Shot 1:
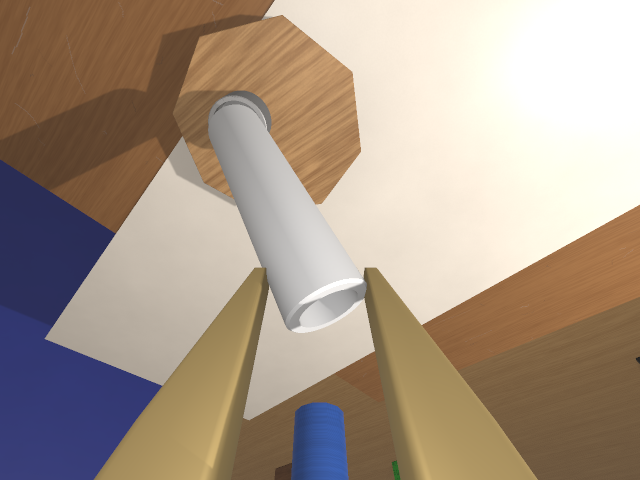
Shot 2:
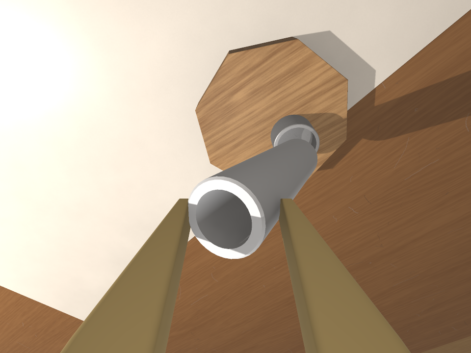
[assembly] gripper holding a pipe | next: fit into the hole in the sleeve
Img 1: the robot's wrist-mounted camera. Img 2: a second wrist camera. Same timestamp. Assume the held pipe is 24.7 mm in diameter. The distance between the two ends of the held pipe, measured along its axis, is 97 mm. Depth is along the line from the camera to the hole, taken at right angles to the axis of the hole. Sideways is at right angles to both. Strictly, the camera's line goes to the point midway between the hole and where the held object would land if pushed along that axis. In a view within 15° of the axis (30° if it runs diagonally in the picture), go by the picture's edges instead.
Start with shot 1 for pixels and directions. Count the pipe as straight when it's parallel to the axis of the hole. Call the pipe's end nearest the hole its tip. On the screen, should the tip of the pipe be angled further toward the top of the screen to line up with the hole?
No
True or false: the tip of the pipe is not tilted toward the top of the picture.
False
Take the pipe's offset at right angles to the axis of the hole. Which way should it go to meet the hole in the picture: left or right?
Left
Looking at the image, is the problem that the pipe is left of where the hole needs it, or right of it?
It's right of it.
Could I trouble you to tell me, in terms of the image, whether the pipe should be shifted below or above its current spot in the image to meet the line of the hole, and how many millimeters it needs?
Below, 2 mm
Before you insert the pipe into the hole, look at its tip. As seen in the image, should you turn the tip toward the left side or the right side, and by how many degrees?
The right side, 24.6 degrees
